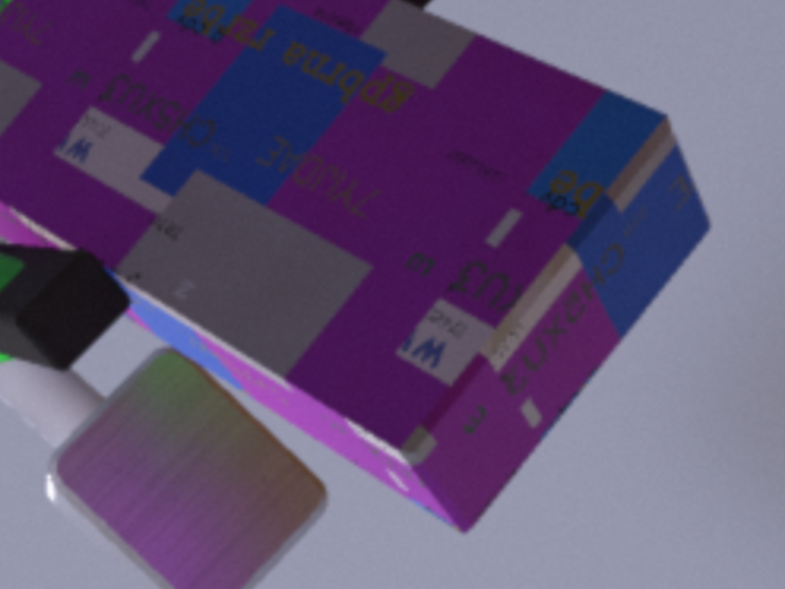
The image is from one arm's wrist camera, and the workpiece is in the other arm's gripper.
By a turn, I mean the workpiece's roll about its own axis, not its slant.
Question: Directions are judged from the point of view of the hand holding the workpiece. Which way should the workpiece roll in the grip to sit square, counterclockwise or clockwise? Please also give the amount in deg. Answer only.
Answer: 7° counterclockwise
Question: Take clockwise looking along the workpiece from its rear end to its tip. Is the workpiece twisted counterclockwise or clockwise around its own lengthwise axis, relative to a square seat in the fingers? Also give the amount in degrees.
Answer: 7° clockwise
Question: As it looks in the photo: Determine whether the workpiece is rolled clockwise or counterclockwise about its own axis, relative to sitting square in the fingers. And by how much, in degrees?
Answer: 7° counterclockwise
